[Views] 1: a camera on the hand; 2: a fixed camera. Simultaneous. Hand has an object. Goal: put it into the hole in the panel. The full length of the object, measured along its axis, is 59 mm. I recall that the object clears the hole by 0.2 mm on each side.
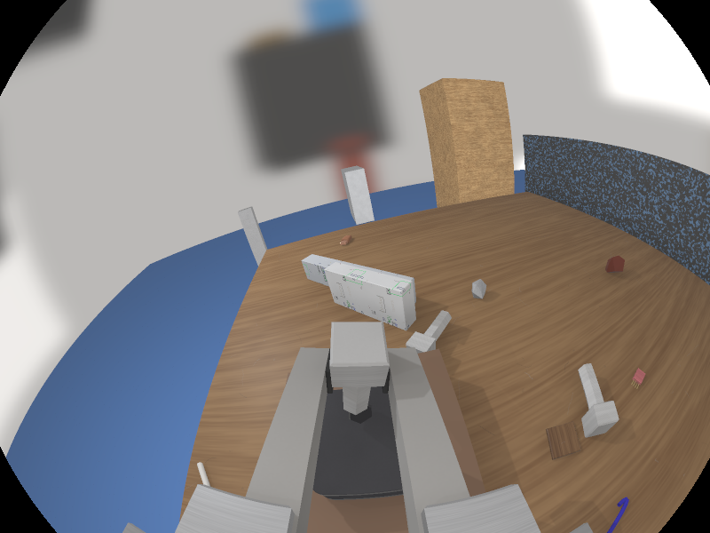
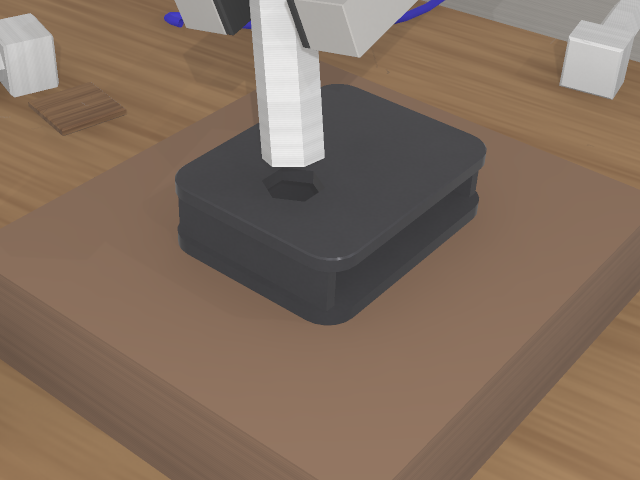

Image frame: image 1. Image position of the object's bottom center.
(355, 403)
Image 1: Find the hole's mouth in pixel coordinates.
(360, 412)
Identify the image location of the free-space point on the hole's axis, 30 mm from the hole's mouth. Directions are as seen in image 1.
(348, 384)
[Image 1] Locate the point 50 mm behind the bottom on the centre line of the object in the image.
(357, 355)
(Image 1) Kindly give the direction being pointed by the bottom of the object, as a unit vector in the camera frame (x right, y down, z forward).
[-0.03, 0.80, 0.60]
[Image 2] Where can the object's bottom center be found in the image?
(293, 158)
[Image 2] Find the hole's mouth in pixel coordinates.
(293, 184)
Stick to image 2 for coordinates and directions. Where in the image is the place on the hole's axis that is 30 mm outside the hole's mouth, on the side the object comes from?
(296, 73)
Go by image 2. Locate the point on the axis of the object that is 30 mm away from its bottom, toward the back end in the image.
(284, 31)
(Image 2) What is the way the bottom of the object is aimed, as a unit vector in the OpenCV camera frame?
[0.06, 0.92, 0.38]
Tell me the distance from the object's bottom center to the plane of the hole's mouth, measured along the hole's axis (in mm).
8.7 mm
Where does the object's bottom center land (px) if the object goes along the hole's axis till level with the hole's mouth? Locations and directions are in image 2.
(292, 188)
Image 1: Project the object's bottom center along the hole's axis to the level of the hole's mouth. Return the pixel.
(358, 410)
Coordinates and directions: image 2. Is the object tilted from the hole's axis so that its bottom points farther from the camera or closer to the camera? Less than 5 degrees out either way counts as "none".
Closer
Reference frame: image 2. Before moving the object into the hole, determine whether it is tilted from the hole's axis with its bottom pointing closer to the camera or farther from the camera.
Closer
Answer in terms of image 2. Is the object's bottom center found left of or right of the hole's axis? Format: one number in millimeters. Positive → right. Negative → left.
-0.2
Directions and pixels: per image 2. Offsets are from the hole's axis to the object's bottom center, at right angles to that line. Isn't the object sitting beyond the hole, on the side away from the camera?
No
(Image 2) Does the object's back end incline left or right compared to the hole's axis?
Left
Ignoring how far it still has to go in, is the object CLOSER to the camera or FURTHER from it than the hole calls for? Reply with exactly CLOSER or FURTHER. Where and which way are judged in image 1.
FURTHER
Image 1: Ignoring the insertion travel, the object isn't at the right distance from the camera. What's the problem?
It's too far from the camera.
